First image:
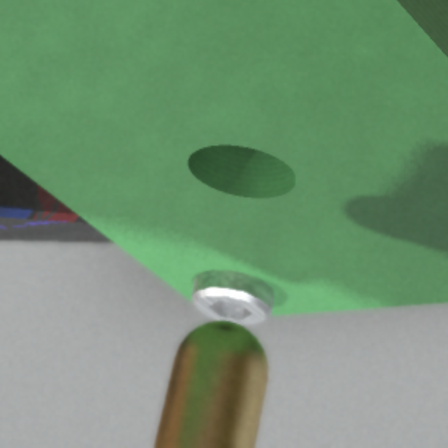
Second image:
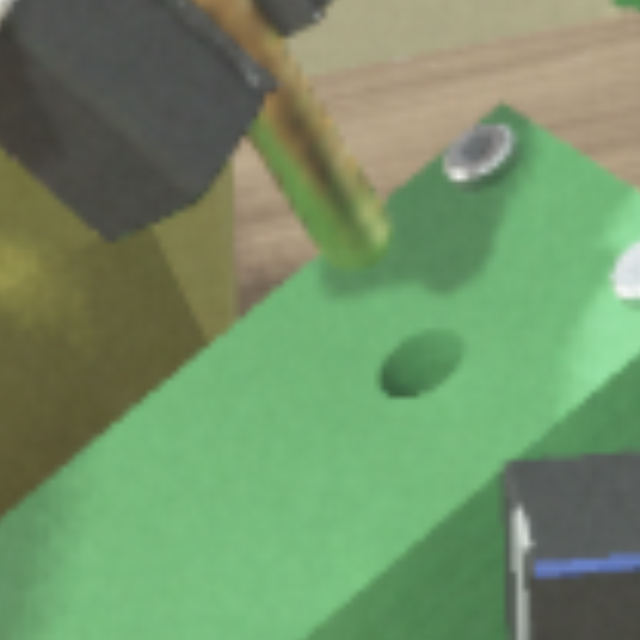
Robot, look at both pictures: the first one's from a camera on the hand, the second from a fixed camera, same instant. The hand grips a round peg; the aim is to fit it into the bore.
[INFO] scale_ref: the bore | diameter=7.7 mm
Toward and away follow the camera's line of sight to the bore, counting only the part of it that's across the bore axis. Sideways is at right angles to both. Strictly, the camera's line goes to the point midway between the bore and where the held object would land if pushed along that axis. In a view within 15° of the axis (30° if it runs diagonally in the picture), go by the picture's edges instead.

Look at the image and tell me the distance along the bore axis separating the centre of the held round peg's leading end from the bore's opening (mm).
11
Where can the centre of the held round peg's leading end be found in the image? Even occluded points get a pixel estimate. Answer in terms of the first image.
(230, 325)
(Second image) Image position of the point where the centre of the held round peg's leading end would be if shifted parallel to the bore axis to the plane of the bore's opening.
(428, 352)
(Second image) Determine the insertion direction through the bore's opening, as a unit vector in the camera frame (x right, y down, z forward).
[0.44, 0.67, 0.60]
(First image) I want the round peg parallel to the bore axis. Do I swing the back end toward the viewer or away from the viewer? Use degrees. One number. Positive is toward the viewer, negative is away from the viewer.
+1
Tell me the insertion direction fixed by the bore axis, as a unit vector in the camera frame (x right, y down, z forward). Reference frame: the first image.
[0.19, -0.78, 0.60]
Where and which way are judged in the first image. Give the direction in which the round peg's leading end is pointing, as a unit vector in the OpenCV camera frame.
[0.23, -0.78, 0.58]
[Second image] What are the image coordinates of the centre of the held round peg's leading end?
(369, 258)
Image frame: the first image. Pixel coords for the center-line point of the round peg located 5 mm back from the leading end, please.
(214, 399)
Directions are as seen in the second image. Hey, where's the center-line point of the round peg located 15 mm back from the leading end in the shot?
(287, 124)
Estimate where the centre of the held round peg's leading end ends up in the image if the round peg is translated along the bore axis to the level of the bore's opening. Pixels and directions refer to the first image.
(256, 178)
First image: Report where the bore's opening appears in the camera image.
(241, 172)
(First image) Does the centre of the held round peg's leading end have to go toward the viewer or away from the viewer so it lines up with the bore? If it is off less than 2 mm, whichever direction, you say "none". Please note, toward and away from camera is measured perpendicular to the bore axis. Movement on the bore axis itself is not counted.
none
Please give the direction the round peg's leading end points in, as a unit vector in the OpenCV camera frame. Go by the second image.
[0.42, 0.65, 0.63]
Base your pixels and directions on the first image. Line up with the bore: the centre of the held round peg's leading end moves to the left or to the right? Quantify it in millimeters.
1 mm left
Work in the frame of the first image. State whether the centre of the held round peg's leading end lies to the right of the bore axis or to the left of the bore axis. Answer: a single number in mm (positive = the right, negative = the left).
+1
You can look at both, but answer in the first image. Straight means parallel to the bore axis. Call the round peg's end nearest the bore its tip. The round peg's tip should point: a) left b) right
a
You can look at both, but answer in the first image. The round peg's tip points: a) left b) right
b
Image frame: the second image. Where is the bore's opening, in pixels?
(421, 363)
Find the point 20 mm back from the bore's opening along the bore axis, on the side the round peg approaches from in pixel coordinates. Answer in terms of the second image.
(310, 185)
